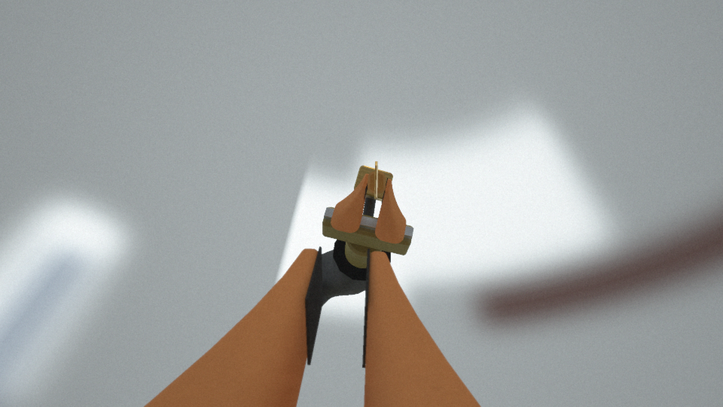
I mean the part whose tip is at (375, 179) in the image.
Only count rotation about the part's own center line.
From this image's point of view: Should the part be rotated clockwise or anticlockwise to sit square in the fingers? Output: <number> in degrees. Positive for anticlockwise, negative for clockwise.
-11.8
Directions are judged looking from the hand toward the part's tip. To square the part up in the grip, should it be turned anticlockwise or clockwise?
Anticlockwise
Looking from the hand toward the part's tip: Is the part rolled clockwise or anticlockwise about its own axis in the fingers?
Clockwise
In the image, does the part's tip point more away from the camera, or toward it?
Toward
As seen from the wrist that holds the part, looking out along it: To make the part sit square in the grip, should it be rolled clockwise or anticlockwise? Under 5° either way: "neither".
Anticlockwise
